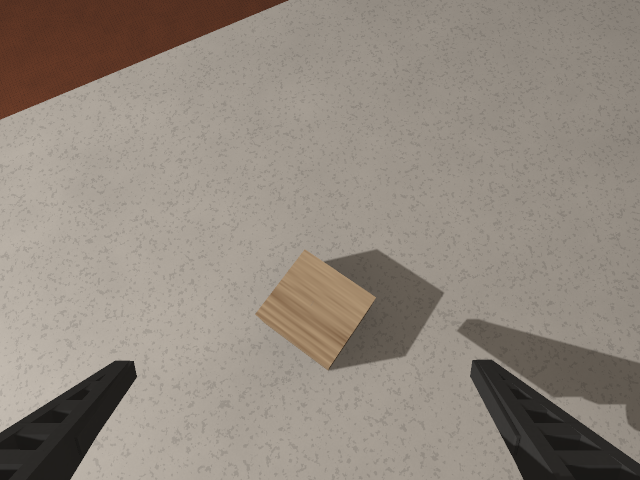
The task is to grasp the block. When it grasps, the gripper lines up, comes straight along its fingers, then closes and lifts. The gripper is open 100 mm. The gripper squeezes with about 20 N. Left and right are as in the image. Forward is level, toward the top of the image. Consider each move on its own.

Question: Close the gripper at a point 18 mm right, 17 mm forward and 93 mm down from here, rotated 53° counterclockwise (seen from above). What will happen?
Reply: A finger hits the table on the way in.

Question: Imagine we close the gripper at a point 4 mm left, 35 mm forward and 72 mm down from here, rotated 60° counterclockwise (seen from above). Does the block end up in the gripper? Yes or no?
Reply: Yes

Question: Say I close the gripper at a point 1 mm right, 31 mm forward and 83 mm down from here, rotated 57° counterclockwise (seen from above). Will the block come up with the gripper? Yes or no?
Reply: Yes

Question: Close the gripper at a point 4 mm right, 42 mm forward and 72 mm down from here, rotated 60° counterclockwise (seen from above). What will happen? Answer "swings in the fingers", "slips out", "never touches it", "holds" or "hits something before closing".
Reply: holds

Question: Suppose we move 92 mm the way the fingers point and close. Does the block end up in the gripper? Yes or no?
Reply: No

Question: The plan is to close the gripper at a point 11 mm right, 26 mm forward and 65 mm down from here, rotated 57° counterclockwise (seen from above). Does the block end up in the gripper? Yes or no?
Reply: Yes

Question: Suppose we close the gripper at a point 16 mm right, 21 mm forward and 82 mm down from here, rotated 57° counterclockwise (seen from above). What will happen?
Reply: It's held firmly, and lifts cleanly.

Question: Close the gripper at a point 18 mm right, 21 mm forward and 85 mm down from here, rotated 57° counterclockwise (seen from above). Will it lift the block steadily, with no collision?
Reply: Yes
